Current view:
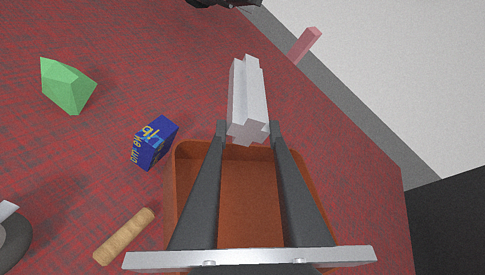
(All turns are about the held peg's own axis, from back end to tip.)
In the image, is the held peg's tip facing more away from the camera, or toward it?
Away
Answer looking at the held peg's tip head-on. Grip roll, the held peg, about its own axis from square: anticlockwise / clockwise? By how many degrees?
22 degrees anticlockwise
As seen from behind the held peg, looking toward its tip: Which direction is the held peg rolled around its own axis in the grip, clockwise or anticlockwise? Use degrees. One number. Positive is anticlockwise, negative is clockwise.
-22
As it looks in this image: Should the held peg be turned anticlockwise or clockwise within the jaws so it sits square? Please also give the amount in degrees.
22 degrees anticlockwise
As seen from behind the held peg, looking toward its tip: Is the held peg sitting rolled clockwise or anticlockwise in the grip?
Clockwise
